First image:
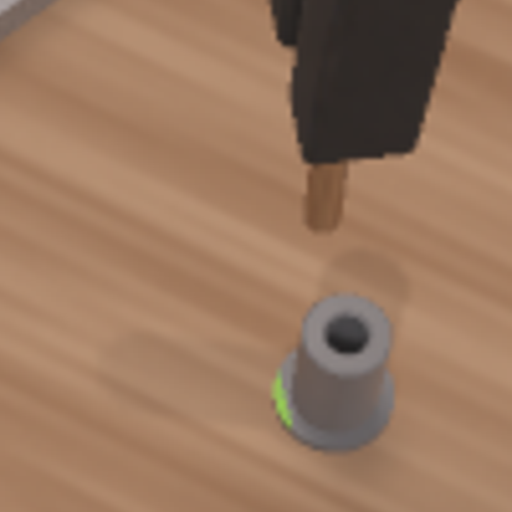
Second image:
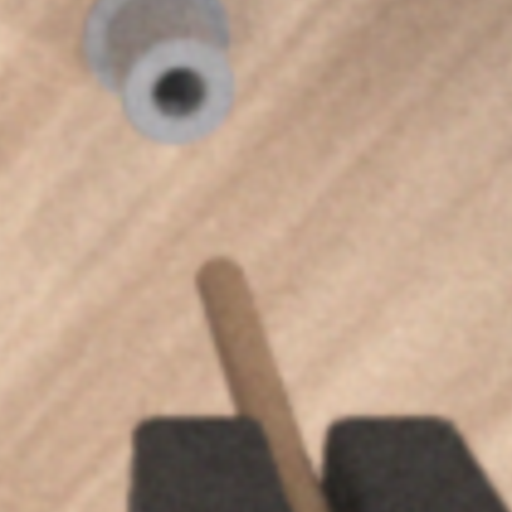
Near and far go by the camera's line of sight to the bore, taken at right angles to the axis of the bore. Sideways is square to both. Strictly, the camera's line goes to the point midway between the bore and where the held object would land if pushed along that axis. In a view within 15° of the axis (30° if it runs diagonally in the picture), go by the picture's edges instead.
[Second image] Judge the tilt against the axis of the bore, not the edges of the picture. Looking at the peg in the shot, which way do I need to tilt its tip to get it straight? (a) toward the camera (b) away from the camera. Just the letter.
b
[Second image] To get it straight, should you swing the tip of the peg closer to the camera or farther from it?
farther
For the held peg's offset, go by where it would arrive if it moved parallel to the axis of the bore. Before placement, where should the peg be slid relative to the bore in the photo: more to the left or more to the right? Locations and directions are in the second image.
It should be slid more to the right.
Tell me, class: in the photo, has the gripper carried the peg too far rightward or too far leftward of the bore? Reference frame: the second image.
It has carried it too far leftward.
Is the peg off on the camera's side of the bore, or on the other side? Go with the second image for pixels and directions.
the other side
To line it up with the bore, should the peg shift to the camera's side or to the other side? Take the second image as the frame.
the camera's side
